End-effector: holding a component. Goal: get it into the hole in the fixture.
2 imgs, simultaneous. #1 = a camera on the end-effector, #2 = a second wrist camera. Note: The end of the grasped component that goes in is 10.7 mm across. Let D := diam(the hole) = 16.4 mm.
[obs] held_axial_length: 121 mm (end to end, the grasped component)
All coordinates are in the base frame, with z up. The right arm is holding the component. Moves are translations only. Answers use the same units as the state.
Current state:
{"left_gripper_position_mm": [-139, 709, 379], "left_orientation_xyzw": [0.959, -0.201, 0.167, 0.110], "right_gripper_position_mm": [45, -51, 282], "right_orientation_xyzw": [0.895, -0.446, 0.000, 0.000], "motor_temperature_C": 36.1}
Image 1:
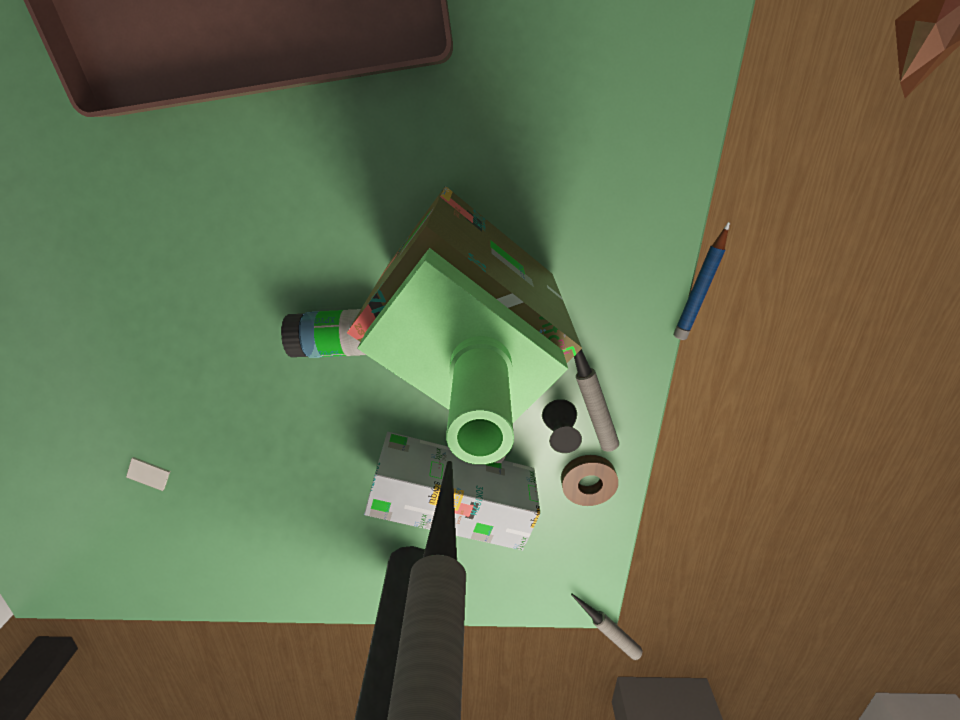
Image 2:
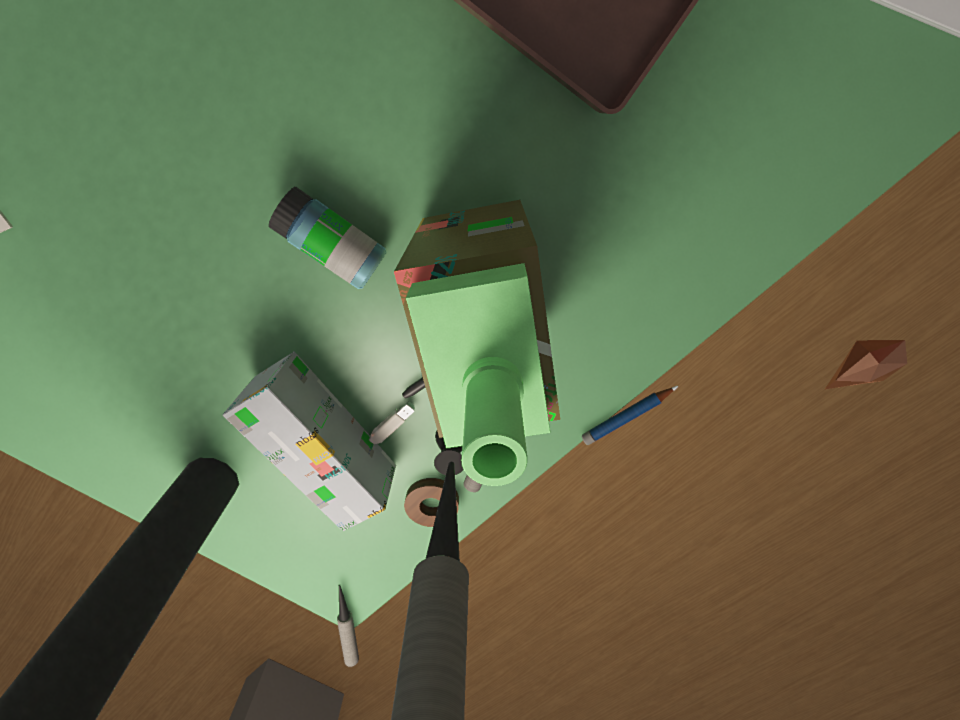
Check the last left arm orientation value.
[0.959, -0.201, 0.167, 0.110]
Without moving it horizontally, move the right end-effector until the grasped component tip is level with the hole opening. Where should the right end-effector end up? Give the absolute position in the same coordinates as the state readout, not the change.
[45, -51, 282]
